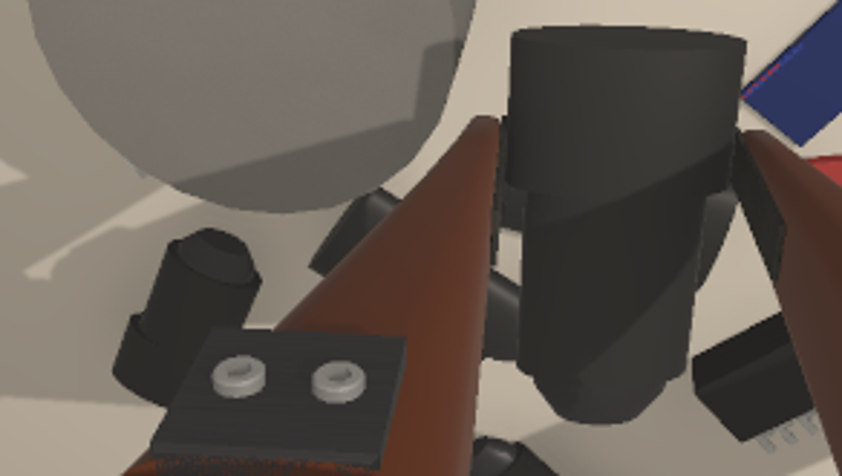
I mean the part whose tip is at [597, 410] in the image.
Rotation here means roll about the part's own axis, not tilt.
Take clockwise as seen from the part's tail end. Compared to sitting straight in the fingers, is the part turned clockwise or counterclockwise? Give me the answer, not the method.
Counterclockwise
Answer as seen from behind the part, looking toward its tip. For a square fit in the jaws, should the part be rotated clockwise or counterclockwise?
Clockwise
